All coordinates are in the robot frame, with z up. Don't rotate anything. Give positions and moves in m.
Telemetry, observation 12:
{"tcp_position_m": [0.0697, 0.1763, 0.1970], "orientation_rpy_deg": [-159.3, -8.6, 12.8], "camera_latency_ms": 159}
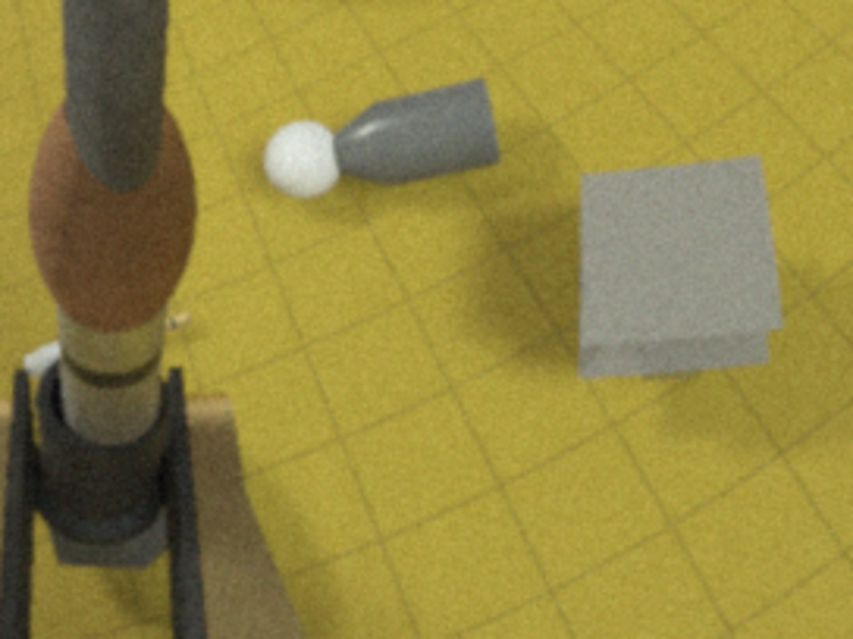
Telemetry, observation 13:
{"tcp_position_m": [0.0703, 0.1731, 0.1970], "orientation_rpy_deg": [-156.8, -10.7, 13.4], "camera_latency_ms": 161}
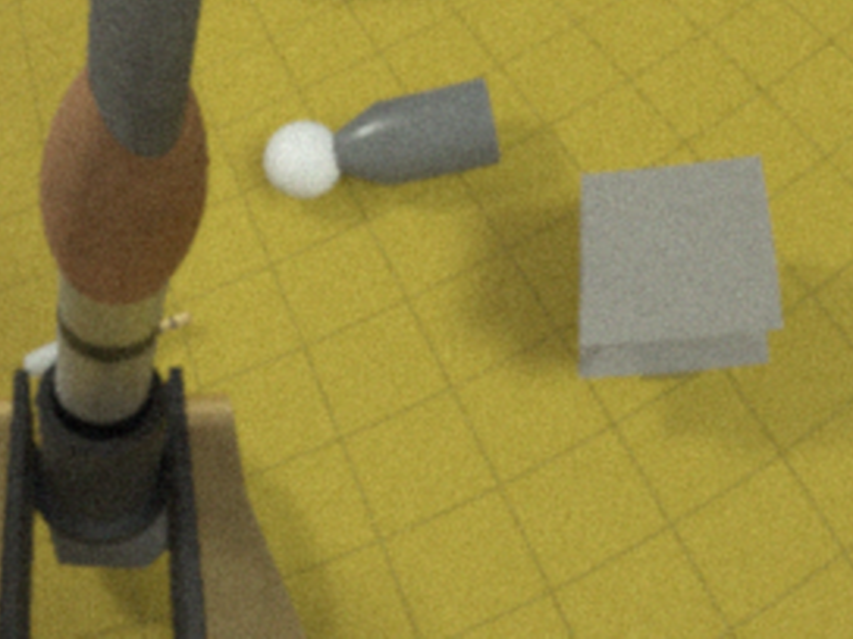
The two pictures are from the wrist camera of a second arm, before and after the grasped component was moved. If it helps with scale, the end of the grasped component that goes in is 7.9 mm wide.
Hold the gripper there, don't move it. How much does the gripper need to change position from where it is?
[0.0000, 0.0000, 0.0000]

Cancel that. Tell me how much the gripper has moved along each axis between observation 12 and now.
[0.0006, -0.0032, 0.0000]
